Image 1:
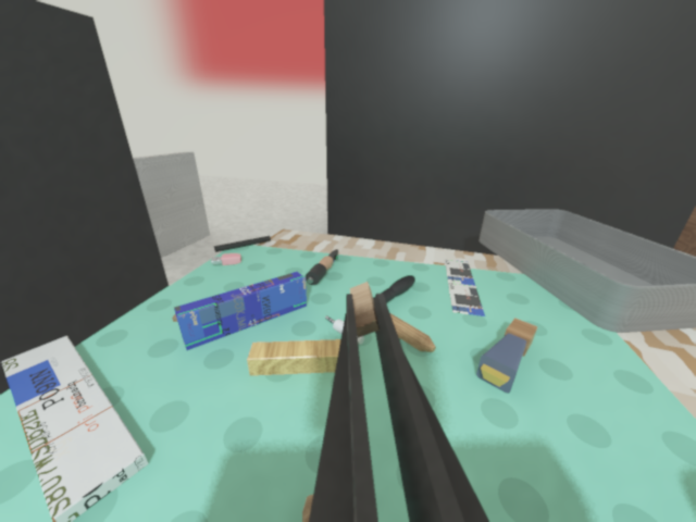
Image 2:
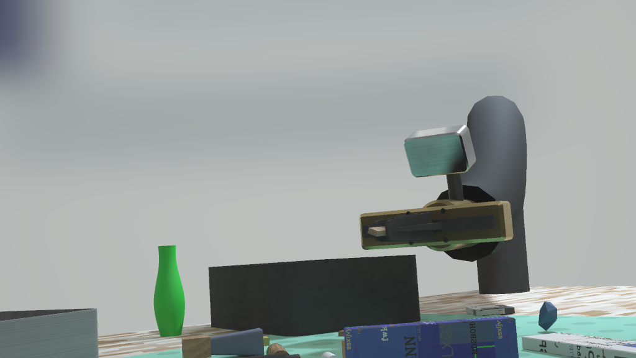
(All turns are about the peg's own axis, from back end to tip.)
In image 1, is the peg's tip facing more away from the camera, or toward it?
away

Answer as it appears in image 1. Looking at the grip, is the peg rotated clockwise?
no

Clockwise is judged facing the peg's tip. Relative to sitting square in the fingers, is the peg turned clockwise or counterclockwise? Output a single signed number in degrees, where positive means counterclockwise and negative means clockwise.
-23.8

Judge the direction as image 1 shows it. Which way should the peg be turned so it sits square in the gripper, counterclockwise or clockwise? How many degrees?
23.8° clockwise

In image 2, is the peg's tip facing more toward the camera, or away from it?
toward
